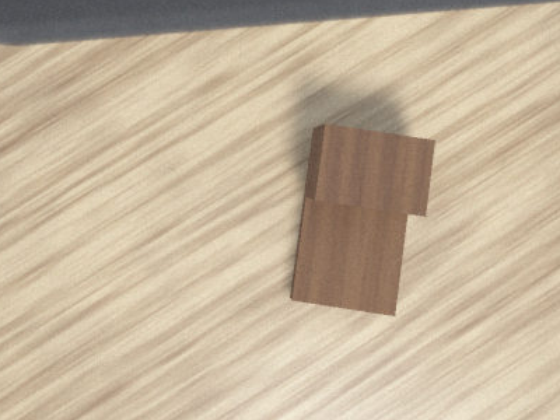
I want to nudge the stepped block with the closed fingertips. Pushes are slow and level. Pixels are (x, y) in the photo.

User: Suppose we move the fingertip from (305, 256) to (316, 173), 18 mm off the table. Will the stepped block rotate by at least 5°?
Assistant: Yes.
